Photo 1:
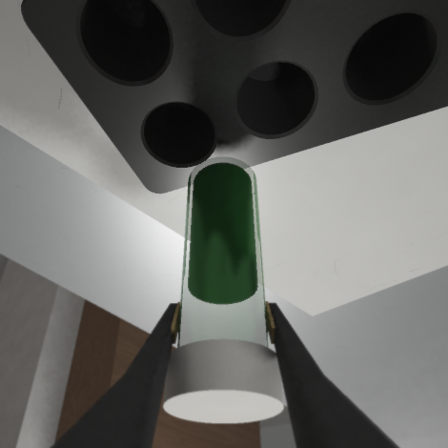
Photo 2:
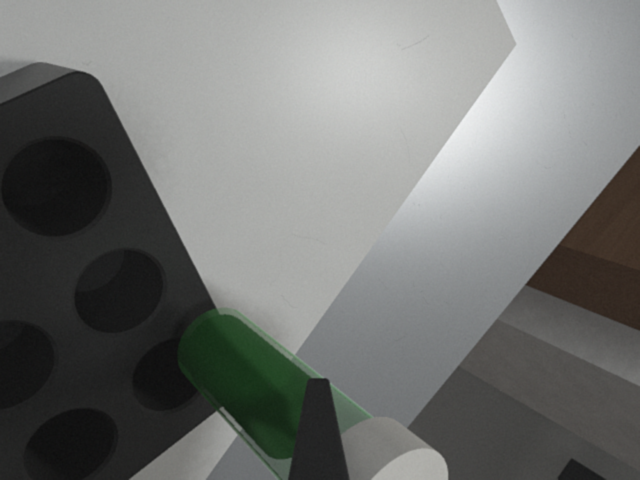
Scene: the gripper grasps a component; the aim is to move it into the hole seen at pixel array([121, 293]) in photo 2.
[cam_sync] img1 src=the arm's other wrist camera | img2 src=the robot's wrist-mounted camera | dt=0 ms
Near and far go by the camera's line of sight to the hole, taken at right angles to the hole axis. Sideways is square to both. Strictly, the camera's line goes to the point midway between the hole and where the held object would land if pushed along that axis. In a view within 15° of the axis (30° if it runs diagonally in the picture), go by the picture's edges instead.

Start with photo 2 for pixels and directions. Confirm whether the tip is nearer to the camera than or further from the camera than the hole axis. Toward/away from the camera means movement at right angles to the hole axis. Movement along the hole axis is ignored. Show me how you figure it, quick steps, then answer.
Photo 2: tip at (214, 344), hole at (121, 293)
Photo 1: tip at (222, 183), hole at (275, 103)
Let g be the gap along the axis, d the offset away from photo 2's camera, and s the offset downward in photo 2
s ≈ -9.2 mm
In photo 2 it looks 33.8 mm out along the axis: 0.48 g + 0.88 d + 0.04 s = 33.8
In photo 1 it looks -25.2 mm across the axis (right is positive): -0.94 d - 0.34 s = -25.2
Solving: g = 15.9 mm, d = 30.1 mm
Final answer: Further
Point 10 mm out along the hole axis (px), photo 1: (277, 119)
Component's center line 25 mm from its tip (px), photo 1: (222, 229)
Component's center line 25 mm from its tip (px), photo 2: (250, 378)
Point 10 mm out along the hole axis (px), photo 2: (132, 304)
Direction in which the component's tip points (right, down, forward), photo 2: [-0.59, -0.29, 0.76]
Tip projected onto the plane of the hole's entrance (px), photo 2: (194, 325)
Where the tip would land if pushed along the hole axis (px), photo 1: (222, 156)
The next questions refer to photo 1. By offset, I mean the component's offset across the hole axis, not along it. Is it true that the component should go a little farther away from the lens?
No
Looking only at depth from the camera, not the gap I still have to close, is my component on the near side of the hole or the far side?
It's on the far side.
